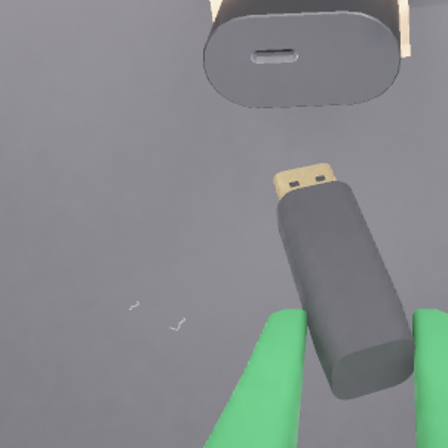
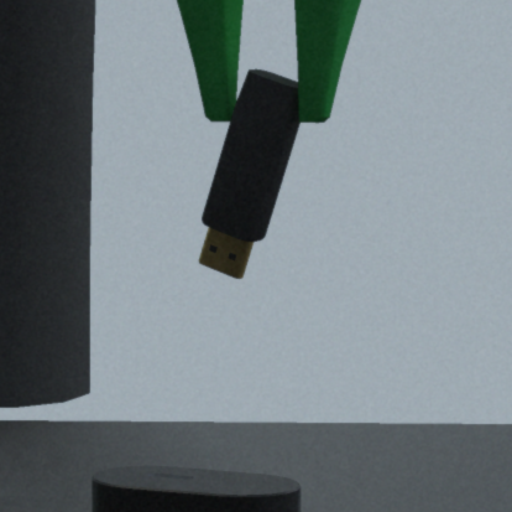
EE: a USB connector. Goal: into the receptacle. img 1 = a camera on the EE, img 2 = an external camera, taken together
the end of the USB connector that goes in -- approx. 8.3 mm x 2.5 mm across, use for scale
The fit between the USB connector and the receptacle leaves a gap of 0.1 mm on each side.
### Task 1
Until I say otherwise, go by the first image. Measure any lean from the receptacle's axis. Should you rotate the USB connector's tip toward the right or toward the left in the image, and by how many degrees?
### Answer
Toward the right, 18°
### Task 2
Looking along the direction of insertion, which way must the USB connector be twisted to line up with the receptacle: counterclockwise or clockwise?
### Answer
counterclockwise
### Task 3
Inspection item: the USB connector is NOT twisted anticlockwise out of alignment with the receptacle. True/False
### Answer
True
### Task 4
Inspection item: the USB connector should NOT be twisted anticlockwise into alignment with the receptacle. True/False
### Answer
False
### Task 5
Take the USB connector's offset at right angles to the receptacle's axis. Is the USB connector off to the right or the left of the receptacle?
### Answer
It's off to the right.
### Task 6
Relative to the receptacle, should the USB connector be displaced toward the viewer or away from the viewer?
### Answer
Away from the viewer
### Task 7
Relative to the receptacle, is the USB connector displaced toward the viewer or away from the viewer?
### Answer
Toward the viewer
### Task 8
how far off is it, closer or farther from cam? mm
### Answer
closer, 3.3 mm
